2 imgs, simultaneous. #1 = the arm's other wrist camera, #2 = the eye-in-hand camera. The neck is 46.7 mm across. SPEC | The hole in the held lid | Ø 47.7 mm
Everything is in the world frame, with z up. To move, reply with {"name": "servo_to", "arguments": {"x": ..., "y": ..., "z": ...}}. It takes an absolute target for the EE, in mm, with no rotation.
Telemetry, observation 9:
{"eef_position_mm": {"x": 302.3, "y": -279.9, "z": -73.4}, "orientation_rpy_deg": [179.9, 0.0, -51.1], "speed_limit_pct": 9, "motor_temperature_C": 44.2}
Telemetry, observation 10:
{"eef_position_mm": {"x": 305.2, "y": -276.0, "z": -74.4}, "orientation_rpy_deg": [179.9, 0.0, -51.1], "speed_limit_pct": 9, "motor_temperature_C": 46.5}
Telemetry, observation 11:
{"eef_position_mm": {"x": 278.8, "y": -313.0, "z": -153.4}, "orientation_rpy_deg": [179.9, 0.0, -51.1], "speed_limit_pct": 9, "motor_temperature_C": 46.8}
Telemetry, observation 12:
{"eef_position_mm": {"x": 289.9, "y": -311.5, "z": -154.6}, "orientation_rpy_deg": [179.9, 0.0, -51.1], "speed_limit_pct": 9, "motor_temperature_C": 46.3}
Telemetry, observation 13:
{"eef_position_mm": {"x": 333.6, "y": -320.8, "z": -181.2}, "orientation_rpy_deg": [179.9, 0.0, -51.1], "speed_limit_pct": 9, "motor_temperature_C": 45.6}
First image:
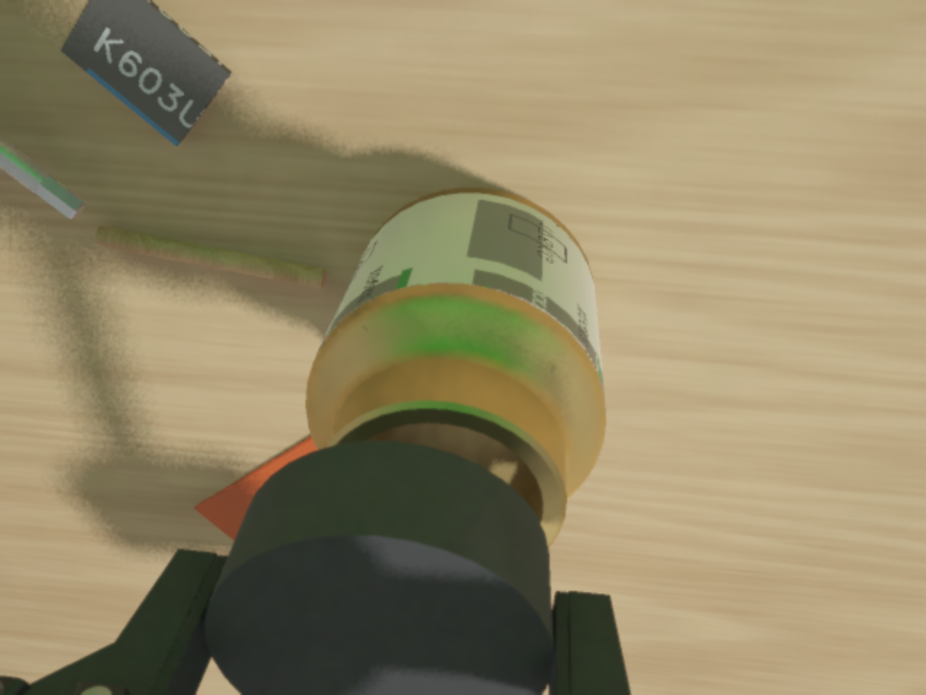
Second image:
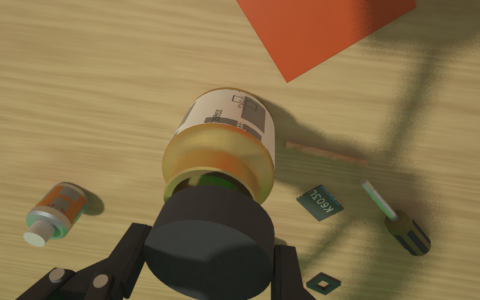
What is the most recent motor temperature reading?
45.6 C
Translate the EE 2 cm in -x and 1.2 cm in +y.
{"name": "servo_to", "arguments": {"x": 313.6, "y": -308.8, "z": -181.2}}
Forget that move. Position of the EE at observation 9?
{"x": 302.3, "y": -279.9, "z": -73.4}
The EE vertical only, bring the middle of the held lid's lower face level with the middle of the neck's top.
{"name": "servo_to", "arguments": {"x": 333.6, "y": -320.8, "z": -194.5}}
